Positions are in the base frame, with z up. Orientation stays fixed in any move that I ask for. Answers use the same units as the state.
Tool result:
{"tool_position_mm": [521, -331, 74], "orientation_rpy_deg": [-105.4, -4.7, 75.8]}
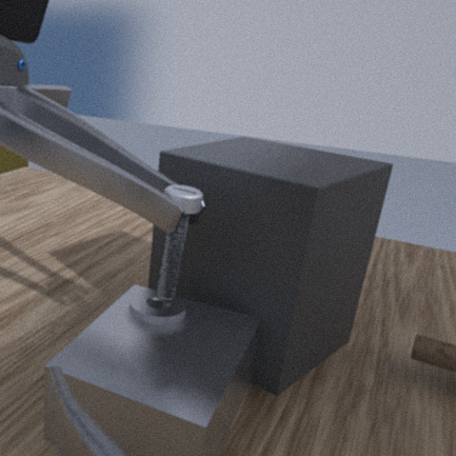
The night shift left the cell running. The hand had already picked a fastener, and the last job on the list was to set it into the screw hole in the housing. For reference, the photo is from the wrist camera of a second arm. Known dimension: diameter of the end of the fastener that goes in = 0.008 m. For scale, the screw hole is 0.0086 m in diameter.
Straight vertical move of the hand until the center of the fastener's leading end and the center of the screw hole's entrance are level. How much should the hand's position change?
[0, 0, -1]
